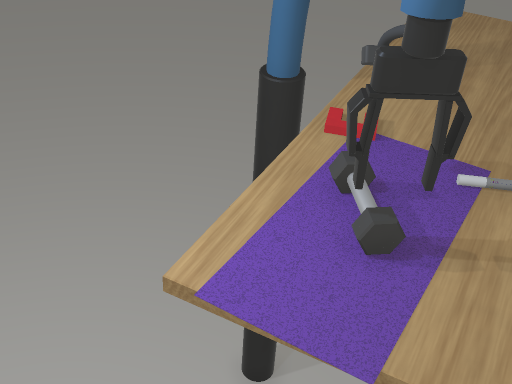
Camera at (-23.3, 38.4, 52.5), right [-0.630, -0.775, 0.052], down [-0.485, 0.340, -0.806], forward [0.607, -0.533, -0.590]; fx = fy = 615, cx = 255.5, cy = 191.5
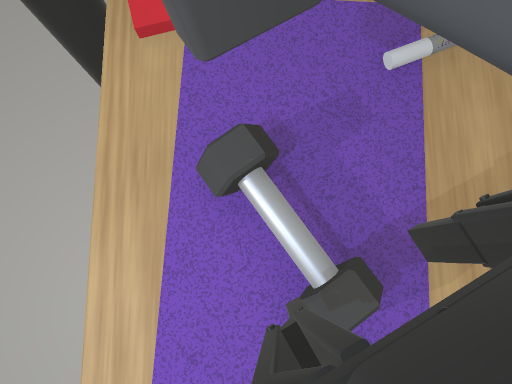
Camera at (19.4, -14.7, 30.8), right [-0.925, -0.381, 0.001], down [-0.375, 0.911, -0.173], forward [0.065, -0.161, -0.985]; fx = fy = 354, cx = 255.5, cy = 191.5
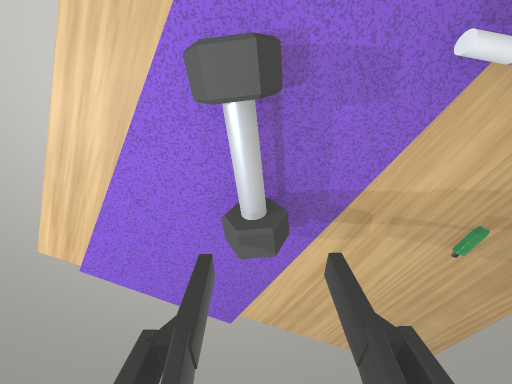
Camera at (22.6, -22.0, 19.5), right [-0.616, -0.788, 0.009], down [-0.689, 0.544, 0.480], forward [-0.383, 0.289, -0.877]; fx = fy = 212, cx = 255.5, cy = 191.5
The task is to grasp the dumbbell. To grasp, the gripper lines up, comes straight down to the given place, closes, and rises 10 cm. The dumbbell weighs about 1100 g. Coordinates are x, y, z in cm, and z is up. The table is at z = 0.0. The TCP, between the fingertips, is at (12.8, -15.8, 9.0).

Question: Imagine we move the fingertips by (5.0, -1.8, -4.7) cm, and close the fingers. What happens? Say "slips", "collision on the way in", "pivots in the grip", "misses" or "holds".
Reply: misses

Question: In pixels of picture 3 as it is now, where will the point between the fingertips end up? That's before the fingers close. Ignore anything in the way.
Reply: (246, 171)

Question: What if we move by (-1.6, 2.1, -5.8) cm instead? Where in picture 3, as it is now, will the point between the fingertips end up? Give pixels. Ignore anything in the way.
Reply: (258, 237)

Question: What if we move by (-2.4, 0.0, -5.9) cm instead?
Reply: (280, 231)

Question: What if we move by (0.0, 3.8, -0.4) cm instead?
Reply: (229, 283)

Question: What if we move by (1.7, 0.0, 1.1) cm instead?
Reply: (255, 264)
